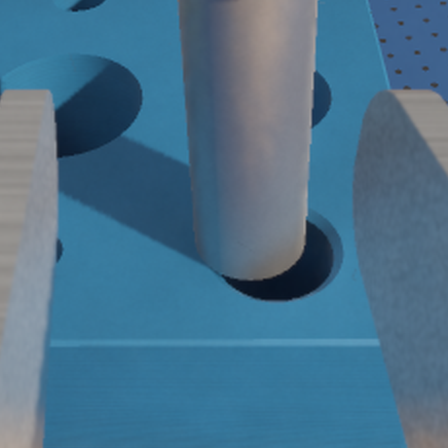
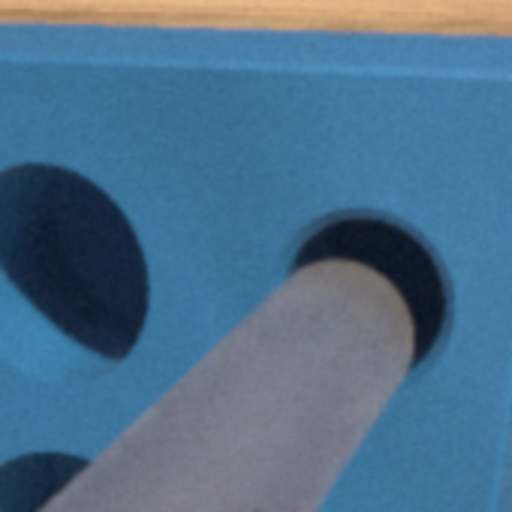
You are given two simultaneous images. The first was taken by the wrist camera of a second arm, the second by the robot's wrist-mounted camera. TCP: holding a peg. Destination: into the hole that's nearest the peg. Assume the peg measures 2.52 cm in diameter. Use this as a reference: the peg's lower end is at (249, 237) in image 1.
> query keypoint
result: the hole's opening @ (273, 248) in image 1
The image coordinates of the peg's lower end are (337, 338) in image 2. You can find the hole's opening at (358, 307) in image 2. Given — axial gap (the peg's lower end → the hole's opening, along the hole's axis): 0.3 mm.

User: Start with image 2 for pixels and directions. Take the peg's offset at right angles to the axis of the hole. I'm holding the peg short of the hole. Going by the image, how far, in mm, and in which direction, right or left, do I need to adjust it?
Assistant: 3 mm, right
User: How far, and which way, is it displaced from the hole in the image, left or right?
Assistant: 3 mm left
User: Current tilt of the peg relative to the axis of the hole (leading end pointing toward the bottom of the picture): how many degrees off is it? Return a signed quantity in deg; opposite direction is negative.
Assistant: -0.5
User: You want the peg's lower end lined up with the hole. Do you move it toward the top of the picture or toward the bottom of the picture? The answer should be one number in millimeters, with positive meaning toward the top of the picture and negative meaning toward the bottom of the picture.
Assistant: 5
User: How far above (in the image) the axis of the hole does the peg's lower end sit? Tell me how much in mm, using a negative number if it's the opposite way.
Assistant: -5
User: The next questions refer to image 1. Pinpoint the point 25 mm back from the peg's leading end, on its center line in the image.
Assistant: (248, 158)
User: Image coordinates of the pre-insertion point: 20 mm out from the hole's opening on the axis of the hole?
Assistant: (275, 185)
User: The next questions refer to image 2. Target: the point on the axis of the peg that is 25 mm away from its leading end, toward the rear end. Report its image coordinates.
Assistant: (293, 390)
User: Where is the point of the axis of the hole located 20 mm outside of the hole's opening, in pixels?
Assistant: (325, 345)
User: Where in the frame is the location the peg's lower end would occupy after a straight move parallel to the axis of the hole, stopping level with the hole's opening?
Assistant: (337, 338)
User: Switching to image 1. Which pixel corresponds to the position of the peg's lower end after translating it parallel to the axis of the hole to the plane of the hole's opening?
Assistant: (249, 238)
